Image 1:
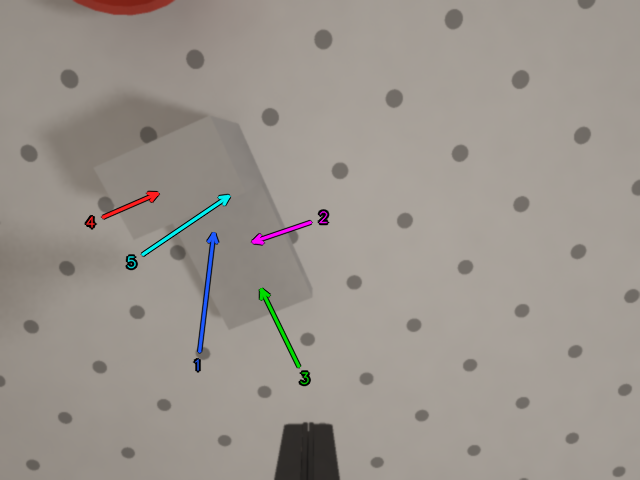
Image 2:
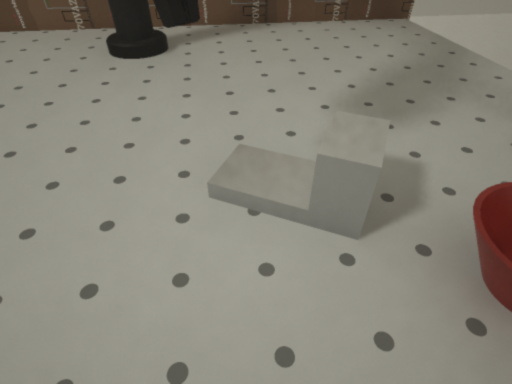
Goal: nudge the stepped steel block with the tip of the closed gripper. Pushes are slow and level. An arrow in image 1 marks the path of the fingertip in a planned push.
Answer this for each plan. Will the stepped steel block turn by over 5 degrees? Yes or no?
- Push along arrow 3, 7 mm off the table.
No
